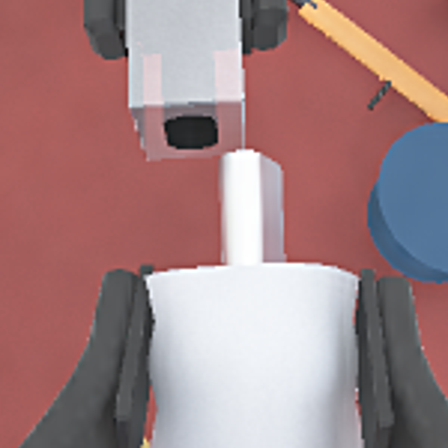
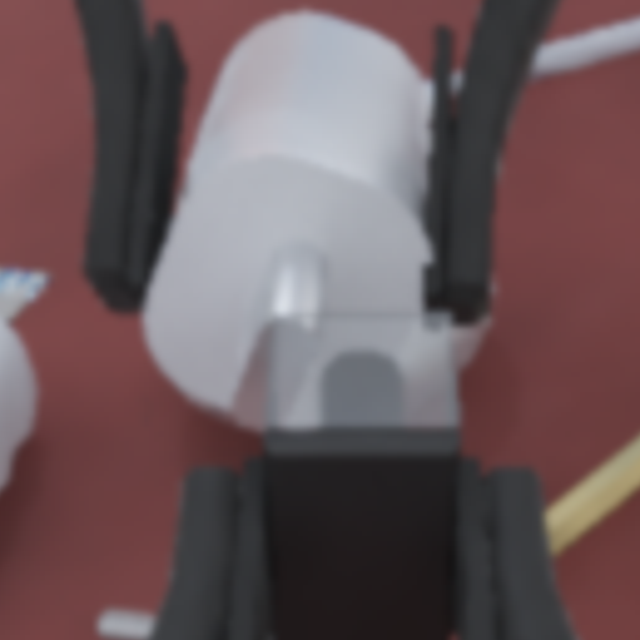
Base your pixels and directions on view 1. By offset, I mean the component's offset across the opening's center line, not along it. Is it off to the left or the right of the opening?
right
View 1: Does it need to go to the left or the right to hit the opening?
left
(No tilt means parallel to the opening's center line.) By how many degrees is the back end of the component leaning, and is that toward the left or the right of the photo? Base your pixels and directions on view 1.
2°, toward the left.
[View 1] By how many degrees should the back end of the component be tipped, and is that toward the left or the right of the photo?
2°, toward the right.
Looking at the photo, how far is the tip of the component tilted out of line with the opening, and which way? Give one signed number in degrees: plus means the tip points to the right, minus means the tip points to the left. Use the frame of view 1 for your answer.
2°
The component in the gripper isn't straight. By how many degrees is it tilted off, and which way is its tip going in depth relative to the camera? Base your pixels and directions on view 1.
4°, tip toward the camera
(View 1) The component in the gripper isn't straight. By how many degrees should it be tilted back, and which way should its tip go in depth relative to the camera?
4°, tip away from the camera
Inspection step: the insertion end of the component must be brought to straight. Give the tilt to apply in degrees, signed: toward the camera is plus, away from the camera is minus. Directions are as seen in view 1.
-4°
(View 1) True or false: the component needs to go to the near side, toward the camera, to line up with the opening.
False
